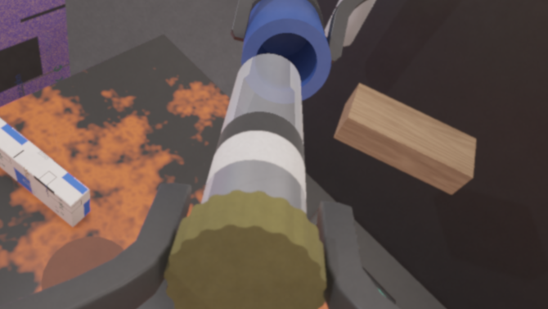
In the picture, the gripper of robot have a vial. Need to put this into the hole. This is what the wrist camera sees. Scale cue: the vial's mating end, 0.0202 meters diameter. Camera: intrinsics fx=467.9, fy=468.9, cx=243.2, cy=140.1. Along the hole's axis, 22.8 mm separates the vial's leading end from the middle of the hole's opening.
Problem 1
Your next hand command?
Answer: Swing the vial's rear end 2 deg right, pivoting on its tip. Shift the vial 6 mm right and 2 mm to the far side. Then slide it straight in.
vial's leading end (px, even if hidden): (268, 83)
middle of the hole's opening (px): (286, 63)
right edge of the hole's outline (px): (317, 61)
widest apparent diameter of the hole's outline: 62 px
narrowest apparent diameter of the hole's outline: 58 px
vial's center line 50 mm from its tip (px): (258, 167)
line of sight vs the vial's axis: 22 deg
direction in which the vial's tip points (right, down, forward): [0.09, -0.48, 0.87]
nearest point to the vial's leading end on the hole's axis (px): (288, 88)
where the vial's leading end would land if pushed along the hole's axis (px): (268, 58)
